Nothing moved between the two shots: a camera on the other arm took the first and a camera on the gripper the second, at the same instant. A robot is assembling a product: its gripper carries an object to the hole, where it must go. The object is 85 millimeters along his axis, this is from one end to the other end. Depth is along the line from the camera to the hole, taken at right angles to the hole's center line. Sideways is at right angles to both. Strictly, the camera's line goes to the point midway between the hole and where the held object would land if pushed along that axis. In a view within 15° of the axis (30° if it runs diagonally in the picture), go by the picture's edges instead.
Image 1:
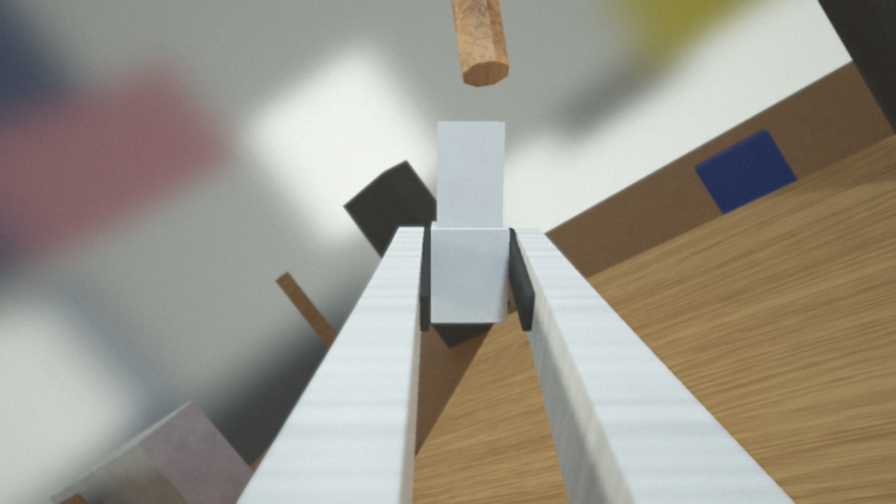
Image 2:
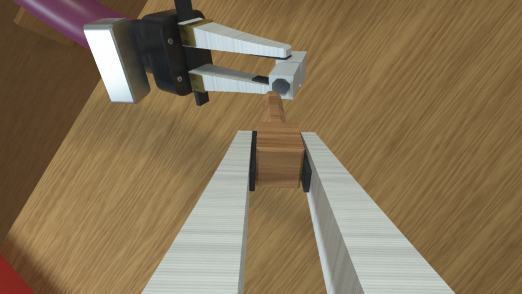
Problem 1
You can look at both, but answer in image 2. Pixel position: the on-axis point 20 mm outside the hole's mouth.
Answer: (273, 100)
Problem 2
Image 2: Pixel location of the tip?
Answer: (271, 99)
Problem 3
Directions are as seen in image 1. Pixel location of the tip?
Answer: (485, 75)
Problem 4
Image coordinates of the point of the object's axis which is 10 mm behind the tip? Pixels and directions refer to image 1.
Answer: (480, 38)
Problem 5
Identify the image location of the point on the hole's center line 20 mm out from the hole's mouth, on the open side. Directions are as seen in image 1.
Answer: (470, 44)
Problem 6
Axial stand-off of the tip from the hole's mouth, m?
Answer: 0.012 m
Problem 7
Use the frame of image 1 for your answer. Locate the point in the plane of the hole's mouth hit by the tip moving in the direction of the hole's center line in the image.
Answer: (485, 123)
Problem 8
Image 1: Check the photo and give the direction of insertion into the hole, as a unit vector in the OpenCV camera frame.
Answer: [0.00, 0.99, 0.16]
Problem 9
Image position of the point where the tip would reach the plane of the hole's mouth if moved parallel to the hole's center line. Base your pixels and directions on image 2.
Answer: (276, 92)
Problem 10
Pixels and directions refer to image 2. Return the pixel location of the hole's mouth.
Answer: (281, 87)
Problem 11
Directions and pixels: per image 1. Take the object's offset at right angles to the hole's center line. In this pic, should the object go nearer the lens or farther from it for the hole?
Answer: Farther
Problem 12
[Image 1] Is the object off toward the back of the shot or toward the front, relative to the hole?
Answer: Toward the front
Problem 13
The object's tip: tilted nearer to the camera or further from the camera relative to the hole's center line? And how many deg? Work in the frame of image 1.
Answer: Nearer, 16 deg
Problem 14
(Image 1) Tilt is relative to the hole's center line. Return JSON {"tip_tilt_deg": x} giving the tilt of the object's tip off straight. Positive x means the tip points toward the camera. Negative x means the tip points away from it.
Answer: {"tip_tilt_deg": 16}
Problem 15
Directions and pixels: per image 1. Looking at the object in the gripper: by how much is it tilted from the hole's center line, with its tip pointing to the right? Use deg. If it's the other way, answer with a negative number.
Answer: 9
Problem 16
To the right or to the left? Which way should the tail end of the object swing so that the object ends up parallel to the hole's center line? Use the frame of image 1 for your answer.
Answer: Right
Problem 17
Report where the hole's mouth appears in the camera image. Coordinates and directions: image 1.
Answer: (469, 125)
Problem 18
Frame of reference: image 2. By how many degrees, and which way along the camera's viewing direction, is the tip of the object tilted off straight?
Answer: 15° away from the camera
